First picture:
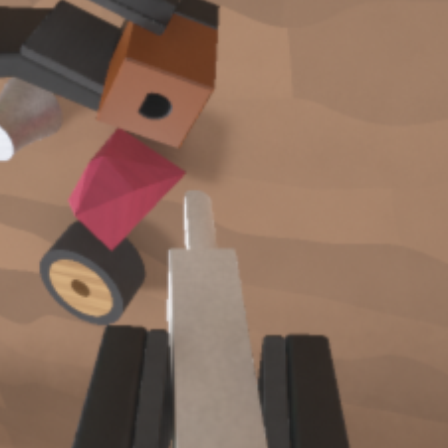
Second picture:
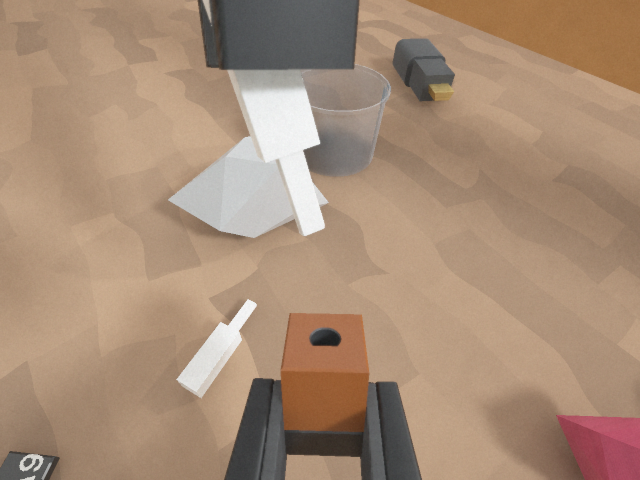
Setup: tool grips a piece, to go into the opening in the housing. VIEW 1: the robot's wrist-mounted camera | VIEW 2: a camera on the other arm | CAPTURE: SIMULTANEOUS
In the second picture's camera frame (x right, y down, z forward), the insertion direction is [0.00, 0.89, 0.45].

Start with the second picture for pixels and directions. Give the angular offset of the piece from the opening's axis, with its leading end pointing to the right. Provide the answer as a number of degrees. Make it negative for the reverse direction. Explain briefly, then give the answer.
Leading end at [312, 229]
20 mm back along its center line: [277, 116]
If it were straight, that would be at [311, 112]
The difference has a component of 34.8 px to the left
At about 6.49 px/mm, that's 34.8 / 6.49 = 5.4 mm
Its rear end leans asin(5.4 / 20) = 16° that way, so its leading end points to the right
So: 16

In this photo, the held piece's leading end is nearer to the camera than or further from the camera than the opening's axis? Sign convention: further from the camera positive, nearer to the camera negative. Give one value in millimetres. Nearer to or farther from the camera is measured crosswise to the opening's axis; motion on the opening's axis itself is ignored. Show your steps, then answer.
The second picture: leading end at [312, 229], opening at [325, 338]
The first picture: leading end at [194, 203], opening at [153, 106]
Let g be the gap along the axis, d the offset away from the second picture's camera, and s the offset to the right in the second picture
s ≈ -2.4 mm
In the second picture it looks 18.5 mm out along the axis: 0.73 g + 0.68 d + 0.02 s = 18.5
In the first picture it looks 7.6 mm across the axis (right is positive): 0.98 d - 0.22 s = 7.6
Solving: g = 18.7 mm, d = 7.2 mm
So: 7.2

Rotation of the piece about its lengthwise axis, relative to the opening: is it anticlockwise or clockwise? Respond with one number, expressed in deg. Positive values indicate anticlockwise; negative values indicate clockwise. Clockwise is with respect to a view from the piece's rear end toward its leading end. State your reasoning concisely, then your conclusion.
Across its leading end, its midline runs from [300, 234] to [324, 225]
Matched to the opening, that would run from [299, 232] to [325, 226]
So it's rolled about 20° anticlockwise
So: 20

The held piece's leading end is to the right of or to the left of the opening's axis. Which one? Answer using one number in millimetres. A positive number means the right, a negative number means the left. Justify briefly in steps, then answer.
Leading end at [312, 229], opening at [325, 338]
Gap along the axis ≈ 18.7 mm
Pushed straight in, it lands at [312, 312]
Its miss has a component of 12.4 px to the left
Scale that way ≈ 5.16 px/mm
Offset = 12.4 / 5.16 = 2.4 mm
So: -2.4
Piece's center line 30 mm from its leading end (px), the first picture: [210, 391]
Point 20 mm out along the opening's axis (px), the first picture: [137, 206]
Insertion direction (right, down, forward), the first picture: [0.04, -0.61, 0.79]
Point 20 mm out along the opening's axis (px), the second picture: [326, 242]
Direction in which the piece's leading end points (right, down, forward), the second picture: [0.27, 0.87, 0.42]
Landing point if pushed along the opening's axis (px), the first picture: [201, 110]
